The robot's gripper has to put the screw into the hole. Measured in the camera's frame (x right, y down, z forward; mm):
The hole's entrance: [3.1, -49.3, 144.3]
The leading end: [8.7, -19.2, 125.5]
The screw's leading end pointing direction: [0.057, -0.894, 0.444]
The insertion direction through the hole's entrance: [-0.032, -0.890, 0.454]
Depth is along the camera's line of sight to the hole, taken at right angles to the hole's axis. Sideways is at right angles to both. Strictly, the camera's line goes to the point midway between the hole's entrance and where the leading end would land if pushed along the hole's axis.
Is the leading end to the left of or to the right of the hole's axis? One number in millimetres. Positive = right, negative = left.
+5
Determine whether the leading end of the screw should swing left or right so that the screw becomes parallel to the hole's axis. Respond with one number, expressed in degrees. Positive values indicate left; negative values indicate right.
+5
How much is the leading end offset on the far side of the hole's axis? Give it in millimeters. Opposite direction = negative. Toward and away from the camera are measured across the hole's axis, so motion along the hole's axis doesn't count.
-3
